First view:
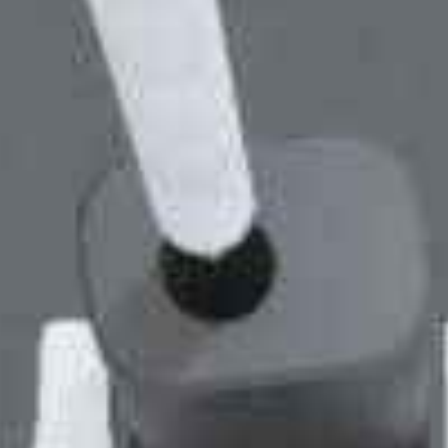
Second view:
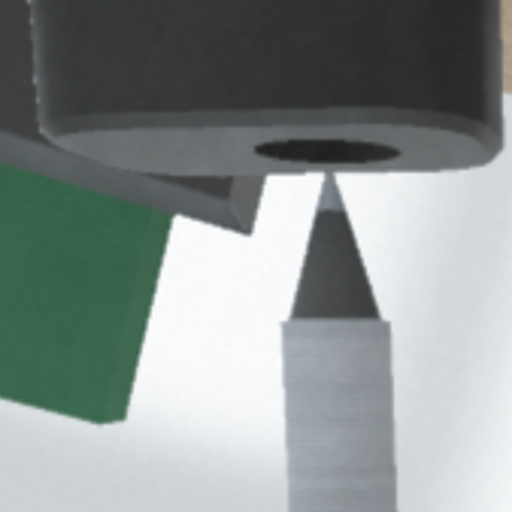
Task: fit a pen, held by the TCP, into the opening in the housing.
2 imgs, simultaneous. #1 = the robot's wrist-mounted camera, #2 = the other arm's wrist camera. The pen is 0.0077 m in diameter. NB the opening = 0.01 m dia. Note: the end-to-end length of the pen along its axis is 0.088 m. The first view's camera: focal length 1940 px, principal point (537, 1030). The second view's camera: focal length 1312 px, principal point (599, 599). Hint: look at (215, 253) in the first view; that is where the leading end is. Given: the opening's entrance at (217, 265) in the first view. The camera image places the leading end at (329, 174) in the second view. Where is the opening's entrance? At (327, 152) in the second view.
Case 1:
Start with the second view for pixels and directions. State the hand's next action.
It's lined up and straight, so push it straight in.
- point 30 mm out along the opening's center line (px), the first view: (175, 99)
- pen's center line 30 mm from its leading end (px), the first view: (172, 80)
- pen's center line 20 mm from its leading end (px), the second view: (341, 467)
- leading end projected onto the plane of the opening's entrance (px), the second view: (328, 153)
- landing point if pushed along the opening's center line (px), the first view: (217, 259)

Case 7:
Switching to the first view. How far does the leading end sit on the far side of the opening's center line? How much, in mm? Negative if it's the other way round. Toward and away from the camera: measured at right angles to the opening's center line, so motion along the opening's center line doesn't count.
0.5
